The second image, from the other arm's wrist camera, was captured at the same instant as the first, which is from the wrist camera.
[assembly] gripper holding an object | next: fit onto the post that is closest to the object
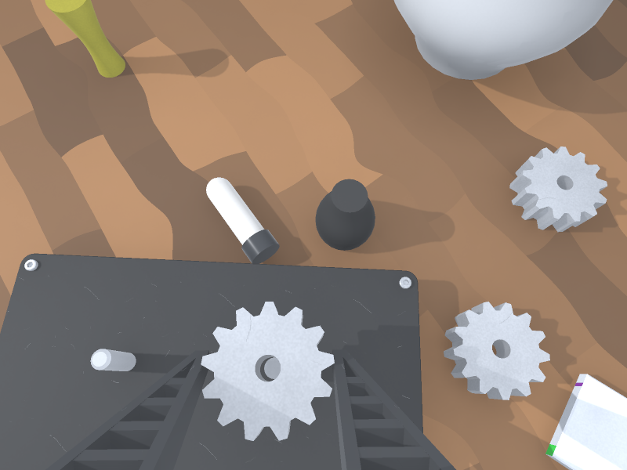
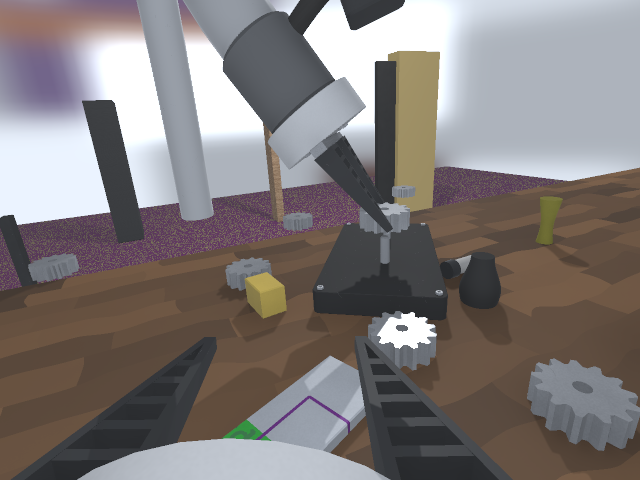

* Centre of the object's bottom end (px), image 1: [271, 369]
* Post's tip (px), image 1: [274, 368]
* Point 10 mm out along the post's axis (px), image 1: [271, 367]
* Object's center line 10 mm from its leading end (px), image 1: [269, 368]
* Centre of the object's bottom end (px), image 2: [384, 226]
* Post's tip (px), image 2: [385, 236]
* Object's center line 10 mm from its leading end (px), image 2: [384, 213]
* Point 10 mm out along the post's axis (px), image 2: [385, 224]
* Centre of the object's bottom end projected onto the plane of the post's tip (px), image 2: [384, 236]
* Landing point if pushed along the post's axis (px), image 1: [274, 370]
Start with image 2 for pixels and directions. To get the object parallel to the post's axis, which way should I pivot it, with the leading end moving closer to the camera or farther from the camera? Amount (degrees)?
Closer, 1.0 degrees
